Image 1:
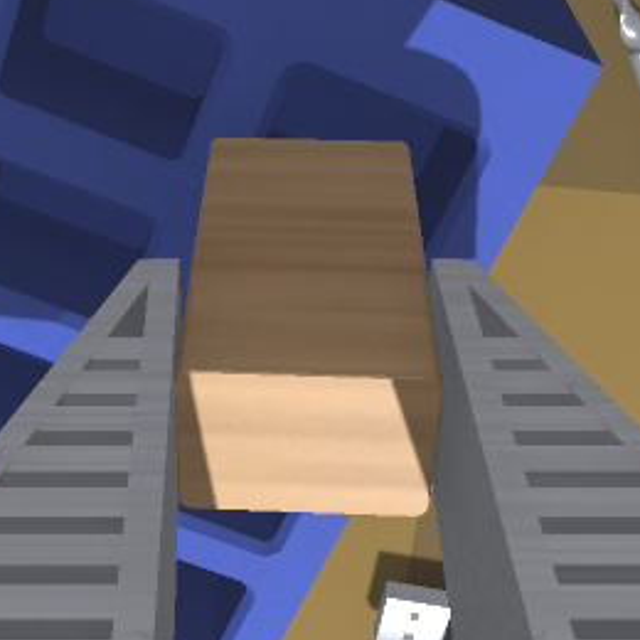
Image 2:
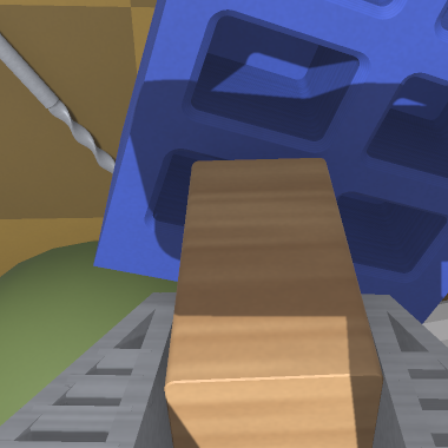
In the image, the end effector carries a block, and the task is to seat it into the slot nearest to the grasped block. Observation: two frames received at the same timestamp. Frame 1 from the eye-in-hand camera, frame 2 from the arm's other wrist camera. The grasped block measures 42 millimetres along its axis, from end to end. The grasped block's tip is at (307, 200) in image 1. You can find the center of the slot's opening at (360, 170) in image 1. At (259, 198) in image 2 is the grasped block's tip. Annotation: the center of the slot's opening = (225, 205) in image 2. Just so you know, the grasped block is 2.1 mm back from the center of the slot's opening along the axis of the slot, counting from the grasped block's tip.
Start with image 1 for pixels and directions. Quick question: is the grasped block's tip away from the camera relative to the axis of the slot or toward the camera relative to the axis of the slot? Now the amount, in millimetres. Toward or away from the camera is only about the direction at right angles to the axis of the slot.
Away, 3.0 mm
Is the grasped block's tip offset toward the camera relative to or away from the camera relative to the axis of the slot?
Away
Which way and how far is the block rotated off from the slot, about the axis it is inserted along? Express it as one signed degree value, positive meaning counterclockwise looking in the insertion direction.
+21°
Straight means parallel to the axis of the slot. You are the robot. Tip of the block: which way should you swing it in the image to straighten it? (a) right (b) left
a
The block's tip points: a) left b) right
a
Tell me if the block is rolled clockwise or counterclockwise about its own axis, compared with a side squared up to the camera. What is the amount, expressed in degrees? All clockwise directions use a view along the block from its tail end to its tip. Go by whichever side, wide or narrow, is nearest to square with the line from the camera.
Clockwise, 1 degree
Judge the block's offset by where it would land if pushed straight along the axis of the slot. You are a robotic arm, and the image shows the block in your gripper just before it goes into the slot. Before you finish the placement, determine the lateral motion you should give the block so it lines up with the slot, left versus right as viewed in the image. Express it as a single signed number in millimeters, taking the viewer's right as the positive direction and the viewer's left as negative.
+5.7 mm
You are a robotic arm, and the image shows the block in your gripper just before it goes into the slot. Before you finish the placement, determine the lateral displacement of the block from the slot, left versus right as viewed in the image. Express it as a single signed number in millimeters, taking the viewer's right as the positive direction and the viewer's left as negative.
-5.7 mm
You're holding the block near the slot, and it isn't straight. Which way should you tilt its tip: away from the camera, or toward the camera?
away
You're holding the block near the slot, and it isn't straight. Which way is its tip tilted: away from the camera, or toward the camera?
toward
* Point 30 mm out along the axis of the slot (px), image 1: (359, 298)
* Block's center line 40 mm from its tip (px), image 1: (305, 432)
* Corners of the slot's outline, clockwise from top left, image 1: (295, 69), (483, 145), (421, 263), (242, 194)
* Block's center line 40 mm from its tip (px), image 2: (273, 409)
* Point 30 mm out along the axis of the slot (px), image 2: (232, 354)
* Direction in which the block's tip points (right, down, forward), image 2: [-0.04, -0.53, 0.85]
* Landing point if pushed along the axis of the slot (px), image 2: (258, 190)
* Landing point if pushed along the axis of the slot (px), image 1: (308, 192)
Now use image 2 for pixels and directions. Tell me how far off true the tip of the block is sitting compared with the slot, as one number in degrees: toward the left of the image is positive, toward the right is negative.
-2°
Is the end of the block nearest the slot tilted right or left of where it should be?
right
